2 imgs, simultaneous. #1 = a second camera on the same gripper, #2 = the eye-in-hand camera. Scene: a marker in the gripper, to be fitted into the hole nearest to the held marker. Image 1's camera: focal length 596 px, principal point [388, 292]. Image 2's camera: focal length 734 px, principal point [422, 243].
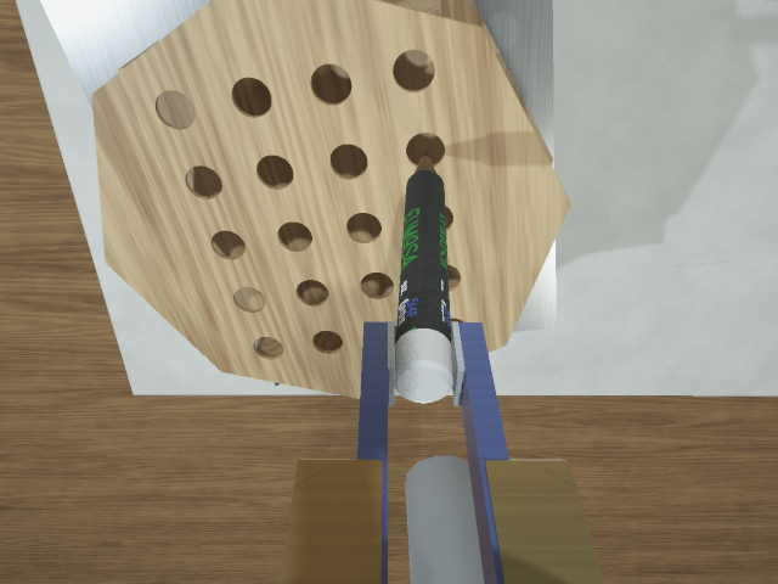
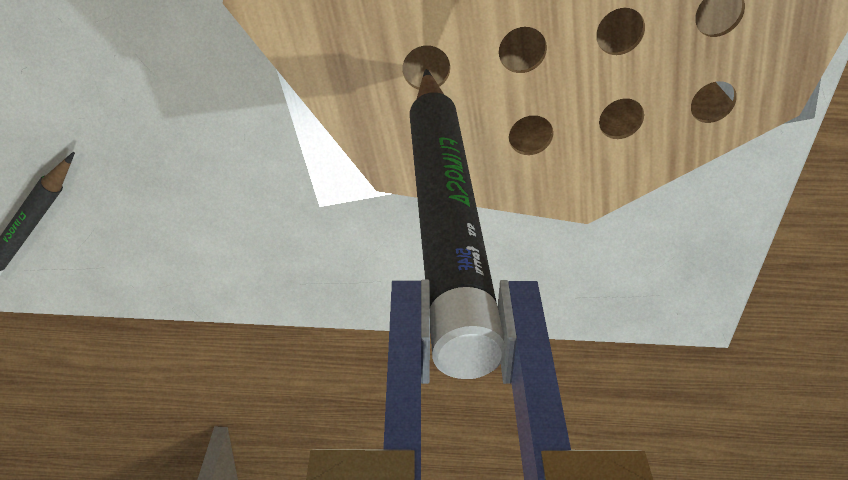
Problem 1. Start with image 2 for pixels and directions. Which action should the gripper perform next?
It's lined up and straight, so slide it straight in.
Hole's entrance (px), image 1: [425, 151]
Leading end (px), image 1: [425, 152]
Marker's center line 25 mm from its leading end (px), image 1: [425, 180]
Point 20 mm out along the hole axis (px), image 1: [425, 172]
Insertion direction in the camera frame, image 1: [0.05, -0.60, 0.80]
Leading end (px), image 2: [426, 71]
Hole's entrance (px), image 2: [426, 68]
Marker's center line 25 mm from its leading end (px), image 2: [431, 105]
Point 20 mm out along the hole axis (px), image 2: [430, 95]
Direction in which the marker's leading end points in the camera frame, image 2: [-0.06, -0.60, 0.80]
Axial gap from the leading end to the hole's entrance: 1.8 mm
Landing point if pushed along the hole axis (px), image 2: [426, 68]
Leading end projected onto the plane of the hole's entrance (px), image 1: [425, 151]
